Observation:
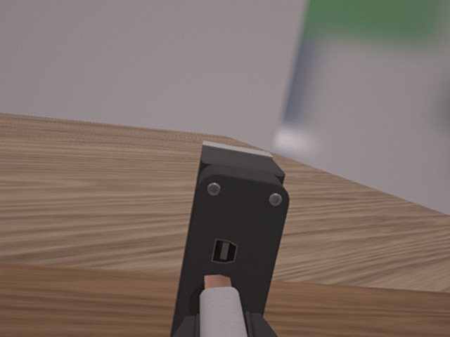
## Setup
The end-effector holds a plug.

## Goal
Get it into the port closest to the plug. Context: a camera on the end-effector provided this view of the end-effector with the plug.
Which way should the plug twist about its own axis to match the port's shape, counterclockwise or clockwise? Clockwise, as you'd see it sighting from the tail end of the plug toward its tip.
clockwise
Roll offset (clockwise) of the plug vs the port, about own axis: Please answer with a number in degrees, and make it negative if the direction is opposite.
-12.5
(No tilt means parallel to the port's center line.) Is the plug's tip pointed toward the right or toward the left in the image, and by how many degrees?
Toward the left, 2.3°
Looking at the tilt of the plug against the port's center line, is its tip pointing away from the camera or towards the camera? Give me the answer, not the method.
away
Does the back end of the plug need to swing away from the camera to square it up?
Yes
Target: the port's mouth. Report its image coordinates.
(224, 251)
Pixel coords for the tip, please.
(217, 287)
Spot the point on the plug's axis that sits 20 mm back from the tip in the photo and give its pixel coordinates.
(221, 331)
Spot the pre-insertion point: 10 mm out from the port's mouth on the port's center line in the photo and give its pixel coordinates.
(225, 265)
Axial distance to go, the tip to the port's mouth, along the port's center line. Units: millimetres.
22.2 mm
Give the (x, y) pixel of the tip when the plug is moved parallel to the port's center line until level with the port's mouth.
(217, 252)
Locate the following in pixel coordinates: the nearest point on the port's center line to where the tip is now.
(227, 285)
